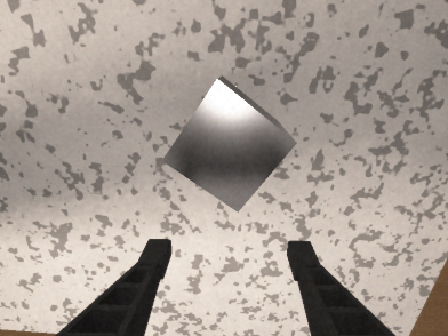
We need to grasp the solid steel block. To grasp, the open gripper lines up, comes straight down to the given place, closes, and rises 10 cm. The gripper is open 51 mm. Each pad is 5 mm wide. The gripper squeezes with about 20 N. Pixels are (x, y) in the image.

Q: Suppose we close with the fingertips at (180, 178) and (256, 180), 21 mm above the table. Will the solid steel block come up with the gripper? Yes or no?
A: No
